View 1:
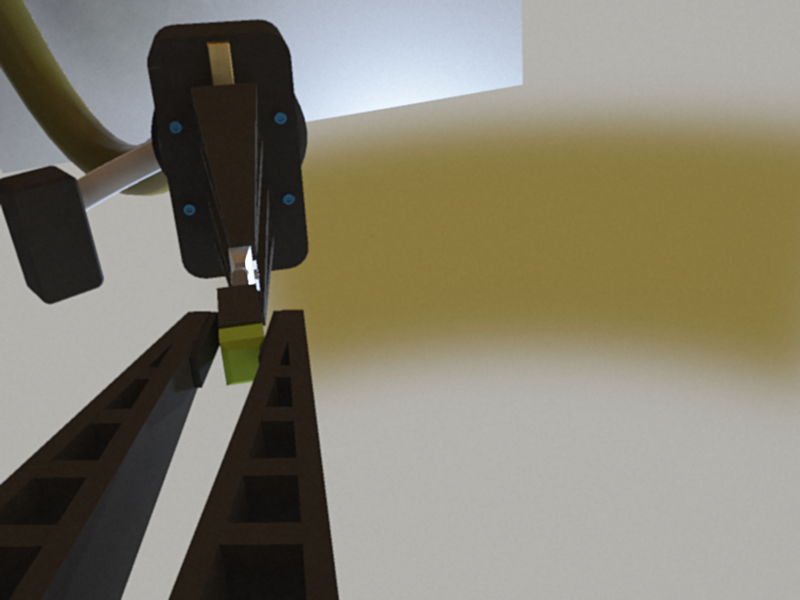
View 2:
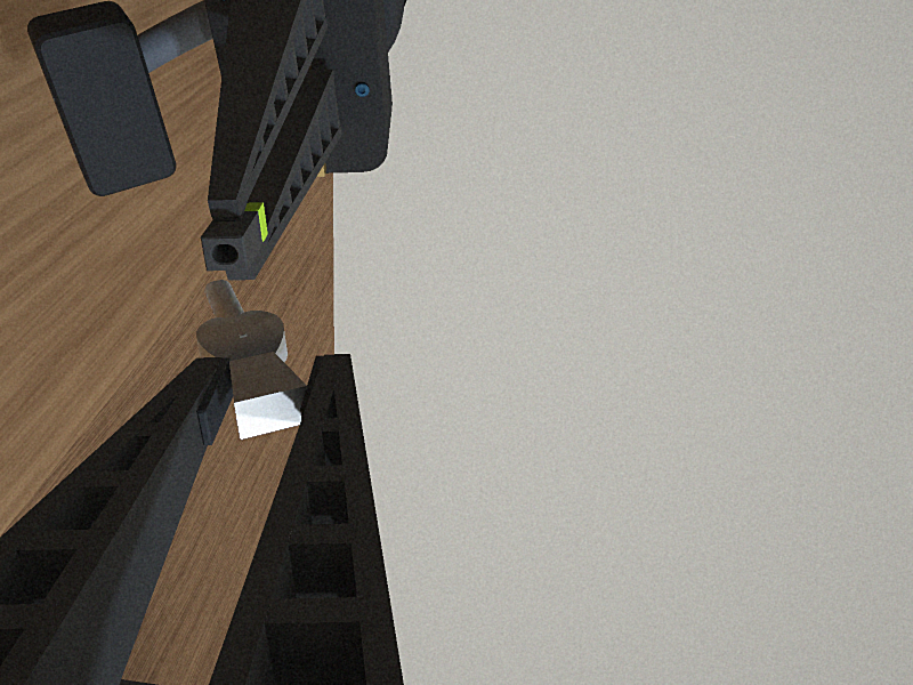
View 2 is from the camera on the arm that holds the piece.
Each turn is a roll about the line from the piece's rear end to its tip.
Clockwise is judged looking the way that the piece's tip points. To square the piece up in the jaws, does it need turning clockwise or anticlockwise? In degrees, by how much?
0 degrees
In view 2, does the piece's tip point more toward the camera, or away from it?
away
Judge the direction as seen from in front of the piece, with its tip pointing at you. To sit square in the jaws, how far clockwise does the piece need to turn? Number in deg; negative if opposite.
0
